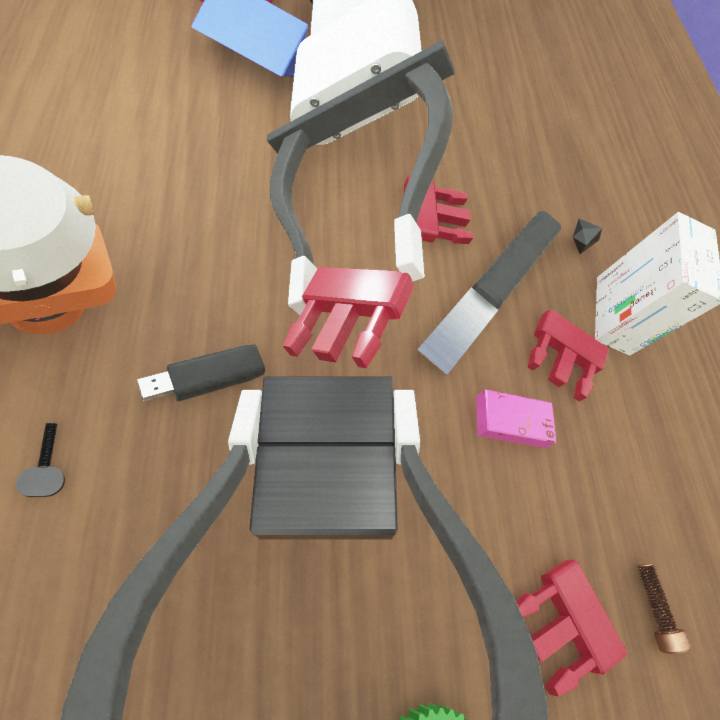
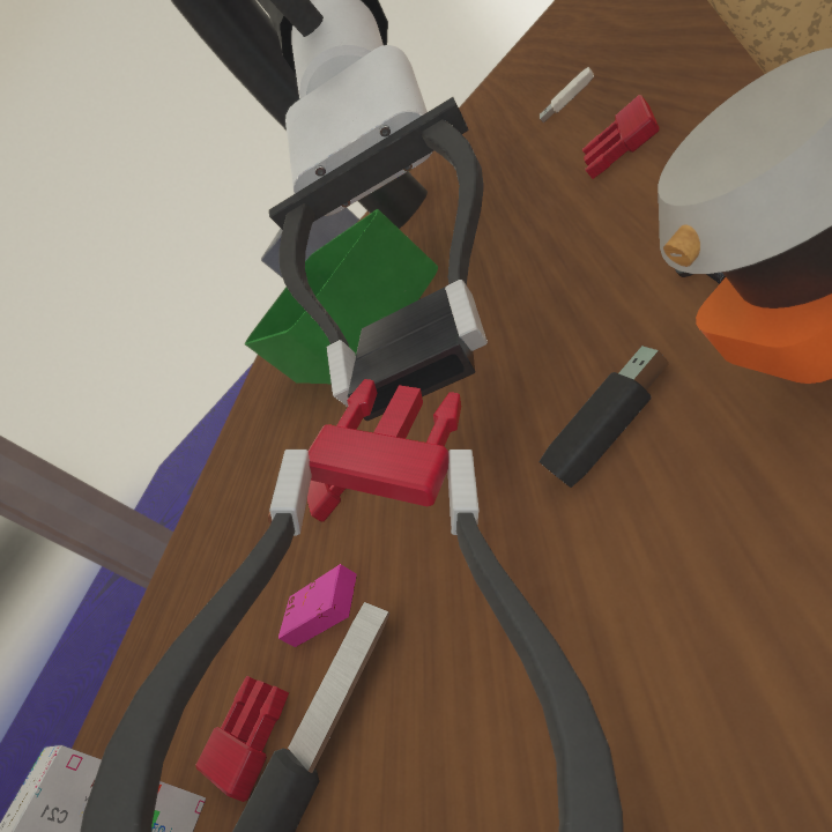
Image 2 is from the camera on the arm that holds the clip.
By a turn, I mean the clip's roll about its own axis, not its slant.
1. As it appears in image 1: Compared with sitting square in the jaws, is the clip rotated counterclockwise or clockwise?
clockwise

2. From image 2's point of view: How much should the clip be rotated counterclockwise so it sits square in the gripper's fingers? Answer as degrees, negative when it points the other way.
-9

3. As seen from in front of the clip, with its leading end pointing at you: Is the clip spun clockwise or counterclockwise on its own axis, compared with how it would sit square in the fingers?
clockwise

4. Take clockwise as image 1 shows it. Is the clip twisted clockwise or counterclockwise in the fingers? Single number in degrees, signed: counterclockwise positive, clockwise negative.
-9
